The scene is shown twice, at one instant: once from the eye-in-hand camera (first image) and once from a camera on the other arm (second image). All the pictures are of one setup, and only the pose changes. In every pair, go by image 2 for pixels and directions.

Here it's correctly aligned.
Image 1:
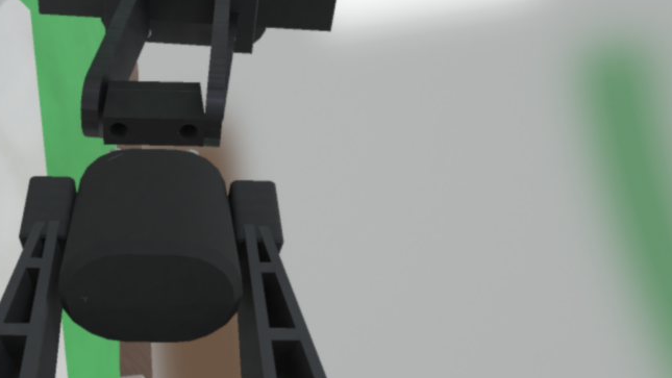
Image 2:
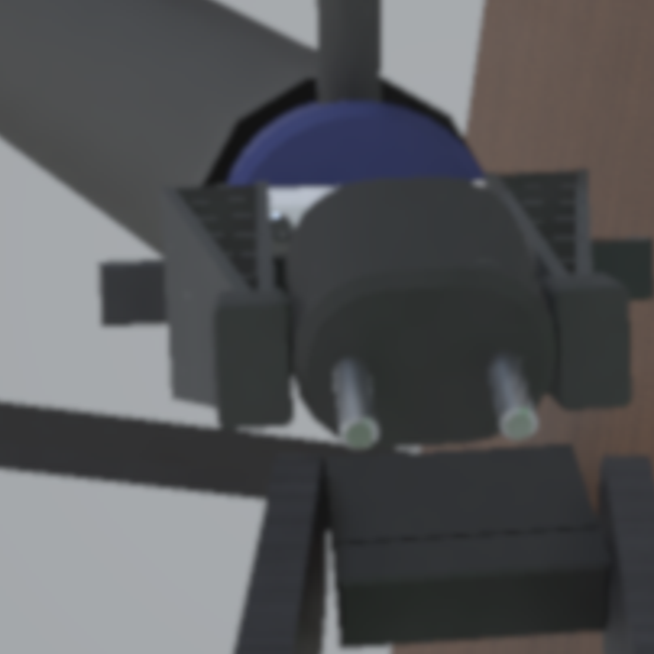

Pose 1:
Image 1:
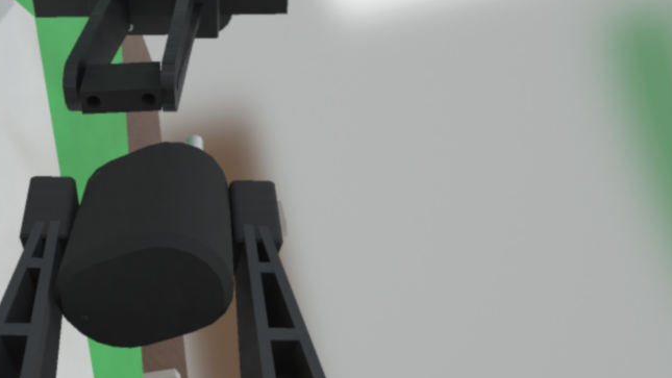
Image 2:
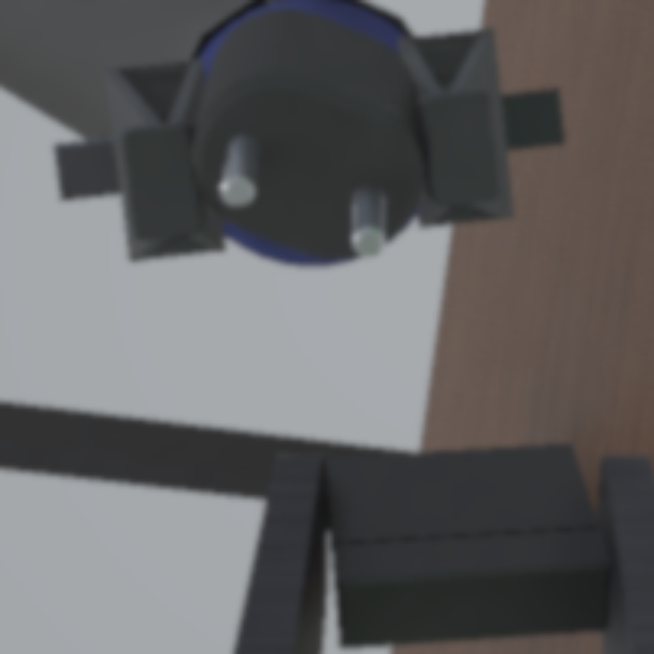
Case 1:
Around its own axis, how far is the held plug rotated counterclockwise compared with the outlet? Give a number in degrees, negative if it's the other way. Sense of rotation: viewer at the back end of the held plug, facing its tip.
24.1

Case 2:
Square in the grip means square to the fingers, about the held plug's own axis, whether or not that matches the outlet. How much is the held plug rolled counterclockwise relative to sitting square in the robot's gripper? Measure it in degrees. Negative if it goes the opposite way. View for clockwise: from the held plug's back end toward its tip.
28.4

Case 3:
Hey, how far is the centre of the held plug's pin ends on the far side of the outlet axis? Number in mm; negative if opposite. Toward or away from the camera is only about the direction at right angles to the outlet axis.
-11.8

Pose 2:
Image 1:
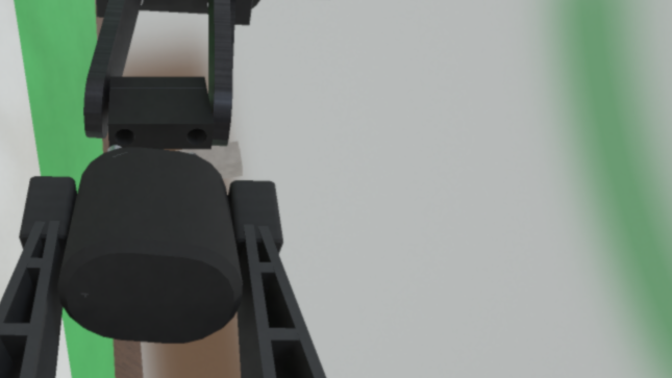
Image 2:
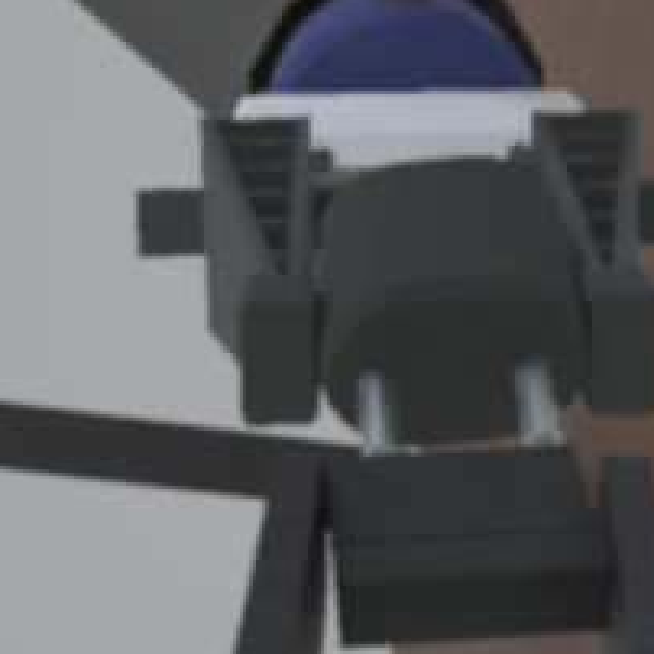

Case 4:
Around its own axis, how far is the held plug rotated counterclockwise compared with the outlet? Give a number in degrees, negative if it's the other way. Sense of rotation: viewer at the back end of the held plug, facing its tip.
-4.8

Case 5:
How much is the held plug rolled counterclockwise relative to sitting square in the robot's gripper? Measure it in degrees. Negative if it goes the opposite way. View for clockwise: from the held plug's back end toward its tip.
-4.8

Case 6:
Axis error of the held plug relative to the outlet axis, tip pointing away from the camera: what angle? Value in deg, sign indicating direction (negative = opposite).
6.4

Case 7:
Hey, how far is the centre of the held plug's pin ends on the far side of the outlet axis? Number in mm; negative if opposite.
0.7

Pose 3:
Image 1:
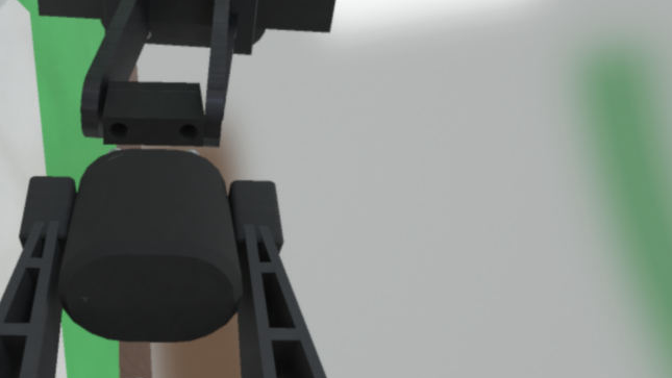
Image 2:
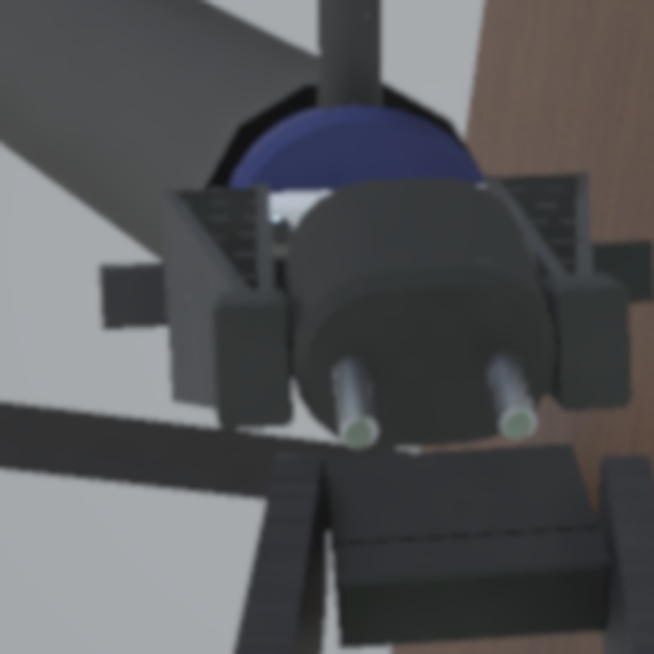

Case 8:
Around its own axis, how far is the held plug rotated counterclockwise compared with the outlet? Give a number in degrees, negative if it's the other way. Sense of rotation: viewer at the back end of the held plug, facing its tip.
0.0

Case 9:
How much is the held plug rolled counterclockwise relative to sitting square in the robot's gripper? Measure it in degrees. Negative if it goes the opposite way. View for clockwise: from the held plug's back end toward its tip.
0.0

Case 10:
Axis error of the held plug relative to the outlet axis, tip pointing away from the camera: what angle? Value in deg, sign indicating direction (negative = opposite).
-0.3

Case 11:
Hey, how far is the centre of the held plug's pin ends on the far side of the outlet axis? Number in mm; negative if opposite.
0.0

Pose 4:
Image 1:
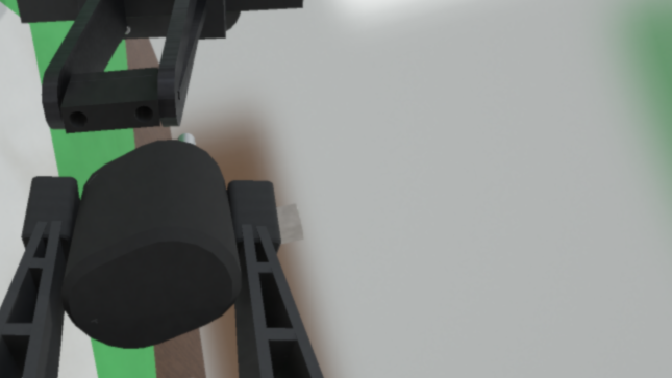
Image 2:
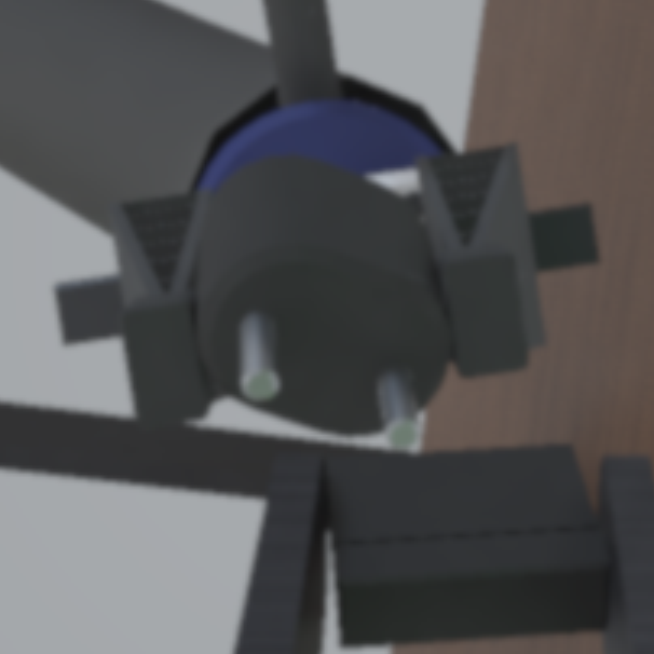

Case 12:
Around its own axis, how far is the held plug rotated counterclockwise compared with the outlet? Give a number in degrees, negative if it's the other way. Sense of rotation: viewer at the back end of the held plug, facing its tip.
25.2

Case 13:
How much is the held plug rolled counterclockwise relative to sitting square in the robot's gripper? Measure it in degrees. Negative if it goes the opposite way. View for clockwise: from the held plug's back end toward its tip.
31.8

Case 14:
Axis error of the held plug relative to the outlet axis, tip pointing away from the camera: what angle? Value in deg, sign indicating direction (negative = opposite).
0.6

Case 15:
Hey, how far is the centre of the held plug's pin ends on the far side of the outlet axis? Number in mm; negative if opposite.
0.3
